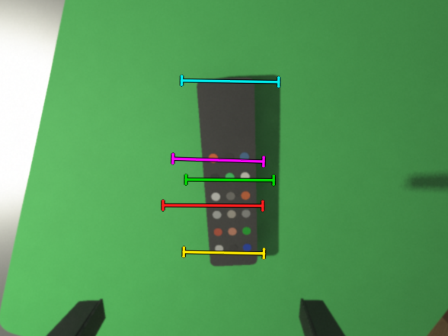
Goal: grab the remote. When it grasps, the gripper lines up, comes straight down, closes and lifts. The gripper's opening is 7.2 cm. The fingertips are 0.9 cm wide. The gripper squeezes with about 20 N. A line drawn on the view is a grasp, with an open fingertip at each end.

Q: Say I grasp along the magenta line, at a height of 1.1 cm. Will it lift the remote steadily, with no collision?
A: Yes
